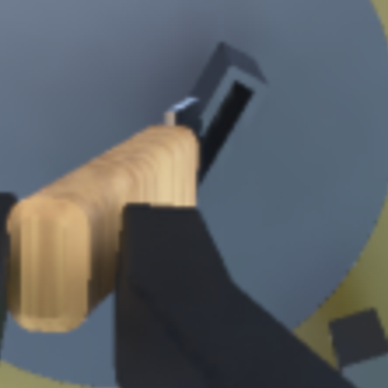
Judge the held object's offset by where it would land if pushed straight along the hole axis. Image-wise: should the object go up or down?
Up
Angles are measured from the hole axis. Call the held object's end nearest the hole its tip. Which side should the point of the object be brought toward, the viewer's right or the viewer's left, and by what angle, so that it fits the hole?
The viewer's left, 11.8°
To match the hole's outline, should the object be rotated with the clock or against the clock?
with
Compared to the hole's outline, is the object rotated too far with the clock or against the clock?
against
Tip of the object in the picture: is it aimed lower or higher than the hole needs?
lower
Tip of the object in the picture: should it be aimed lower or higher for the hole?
higher
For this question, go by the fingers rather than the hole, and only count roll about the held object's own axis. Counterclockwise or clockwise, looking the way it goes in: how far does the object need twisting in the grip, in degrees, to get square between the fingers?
clockwise, 4.3 degrees
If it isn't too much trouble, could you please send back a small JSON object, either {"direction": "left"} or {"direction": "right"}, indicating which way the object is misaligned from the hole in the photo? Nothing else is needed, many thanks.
{"direction": "left"}
